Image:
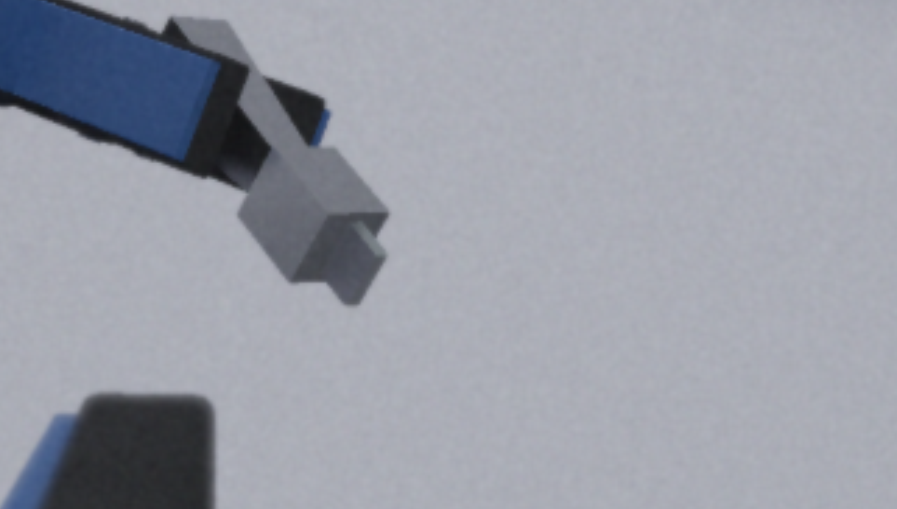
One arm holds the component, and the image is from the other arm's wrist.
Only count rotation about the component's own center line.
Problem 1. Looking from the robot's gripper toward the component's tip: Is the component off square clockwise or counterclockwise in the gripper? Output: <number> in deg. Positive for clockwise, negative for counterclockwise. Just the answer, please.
+16
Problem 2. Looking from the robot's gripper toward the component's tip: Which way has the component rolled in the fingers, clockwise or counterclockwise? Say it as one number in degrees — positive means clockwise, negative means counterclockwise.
+16
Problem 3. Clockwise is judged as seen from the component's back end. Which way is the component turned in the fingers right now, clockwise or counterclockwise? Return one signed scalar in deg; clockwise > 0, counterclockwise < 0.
+16
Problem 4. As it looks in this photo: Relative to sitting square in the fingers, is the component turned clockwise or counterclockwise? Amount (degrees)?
counterclockwise, 16°
